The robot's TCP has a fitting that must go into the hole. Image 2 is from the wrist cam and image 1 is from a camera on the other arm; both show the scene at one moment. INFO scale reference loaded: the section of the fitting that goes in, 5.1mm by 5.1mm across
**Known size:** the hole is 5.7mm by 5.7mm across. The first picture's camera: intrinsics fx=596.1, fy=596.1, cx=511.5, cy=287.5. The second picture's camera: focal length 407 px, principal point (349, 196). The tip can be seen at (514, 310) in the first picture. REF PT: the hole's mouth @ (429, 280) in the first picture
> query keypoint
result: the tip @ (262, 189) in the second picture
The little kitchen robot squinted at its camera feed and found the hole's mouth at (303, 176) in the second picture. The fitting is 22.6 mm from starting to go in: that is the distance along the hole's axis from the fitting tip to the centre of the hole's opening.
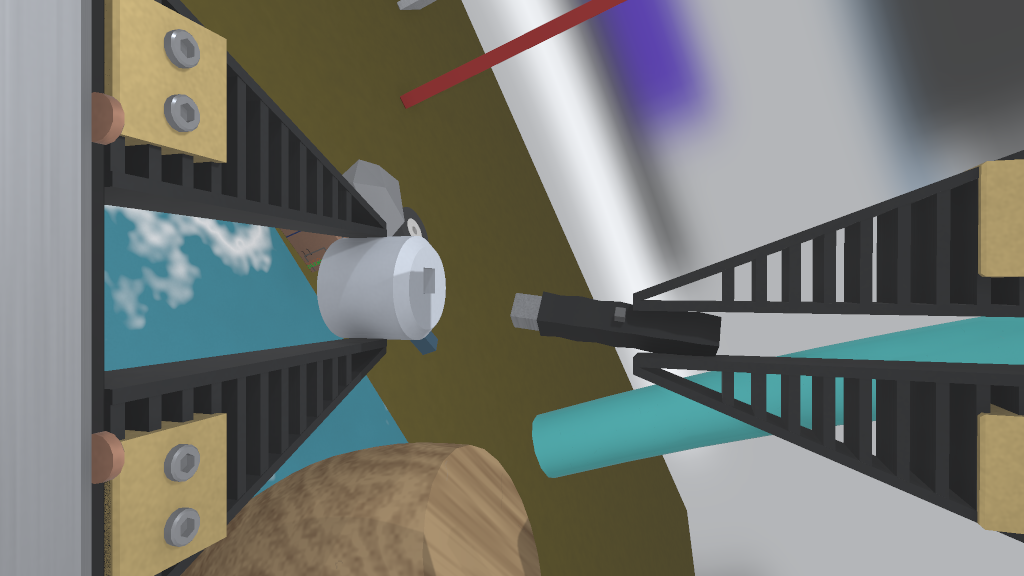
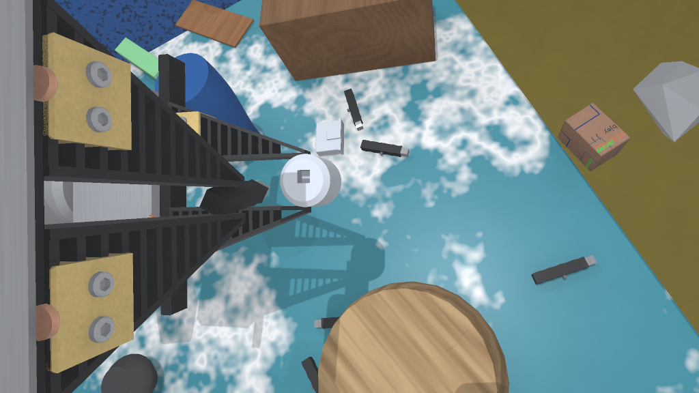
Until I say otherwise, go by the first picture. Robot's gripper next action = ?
Tilt the fitting's tail end 7° up in the image and 4° closer to the camera, pivoting on its tip. Turn it 29° counterclockwise, as seen from its tail end. Shift the fitting 6.0 mm up in the image and 8.2 mm farther from the camera. Then slide it straight in.

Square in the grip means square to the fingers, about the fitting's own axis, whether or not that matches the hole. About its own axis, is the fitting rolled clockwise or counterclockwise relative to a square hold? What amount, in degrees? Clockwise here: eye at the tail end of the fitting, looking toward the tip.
Clockwise, 29°

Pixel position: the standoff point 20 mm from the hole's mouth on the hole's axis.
(514, 280)

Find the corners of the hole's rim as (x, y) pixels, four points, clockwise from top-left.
(423, 267), (434, 268), (434, 293), (423, 293)

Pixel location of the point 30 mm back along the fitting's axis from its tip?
(670, 332)

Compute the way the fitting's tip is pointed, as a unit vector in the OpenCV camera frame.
[-0.96, -0.13, 0.23]

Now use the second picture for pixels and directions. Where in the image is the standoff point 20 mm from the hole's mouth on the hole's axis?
(285, 173)

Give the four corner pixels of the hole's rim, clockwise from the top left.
(297, 170), (309, 169), (309, 182), (297, 183)

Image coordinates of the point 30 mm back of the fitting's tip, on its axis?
(225, 199)

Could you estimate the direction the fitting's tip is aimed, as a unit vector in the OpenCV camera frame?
[0.17, -0.12, 0.98]

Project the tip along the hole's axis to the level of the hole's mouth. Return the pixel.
(285, 190)

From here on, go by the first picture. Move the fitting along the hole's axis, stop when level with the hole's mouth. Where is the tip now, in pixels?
(411, 308)

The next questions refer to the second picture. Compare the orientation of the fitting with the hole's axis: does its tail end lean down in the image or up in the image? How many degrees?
Down, 7°

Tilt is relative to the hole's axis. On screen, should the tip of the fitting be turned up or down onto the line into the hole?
down
